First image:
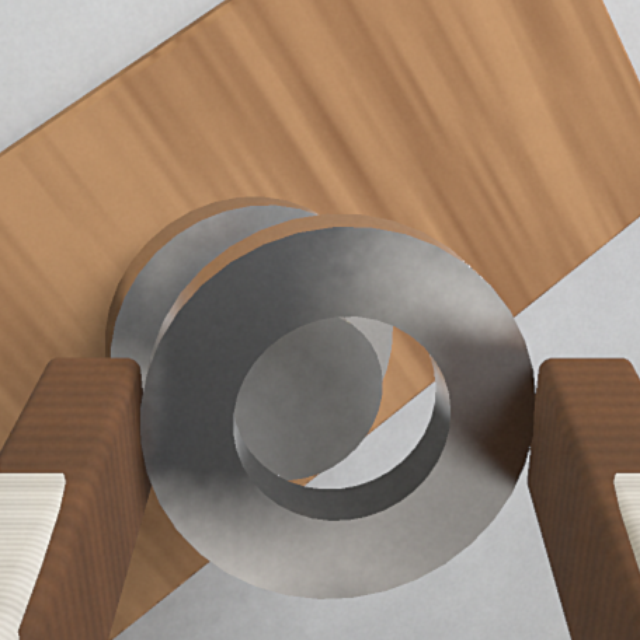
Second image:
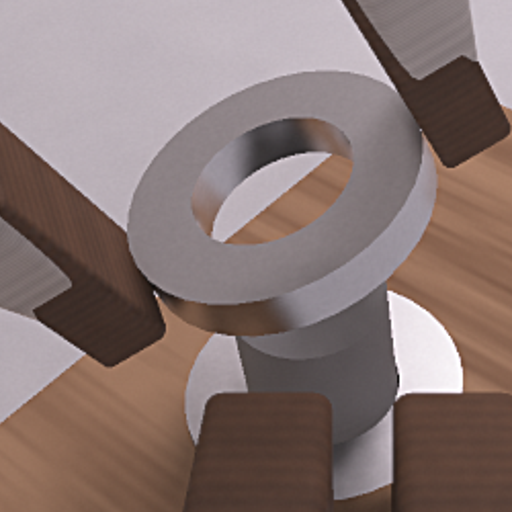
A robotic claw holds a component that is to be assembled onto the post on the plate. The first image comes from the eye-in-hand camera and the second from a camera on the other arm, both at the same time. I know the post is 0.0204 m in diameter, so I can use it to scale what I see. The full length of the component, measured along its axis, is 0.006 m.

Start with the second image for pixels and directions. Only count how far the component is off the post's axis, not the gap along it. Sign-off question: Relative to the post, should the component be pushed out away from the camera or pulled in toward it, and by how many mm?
In toward the camera, 4.6 mm
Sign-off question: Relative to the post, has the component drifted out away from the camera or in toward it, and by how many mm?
Out away from the camera, 4.6 mm
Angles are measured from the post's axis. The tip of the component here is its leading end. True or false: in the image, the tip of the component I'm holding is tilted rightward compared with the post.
True
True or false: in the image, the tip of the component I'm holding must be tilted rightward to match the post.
False
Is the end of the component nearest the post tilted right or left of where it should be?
right
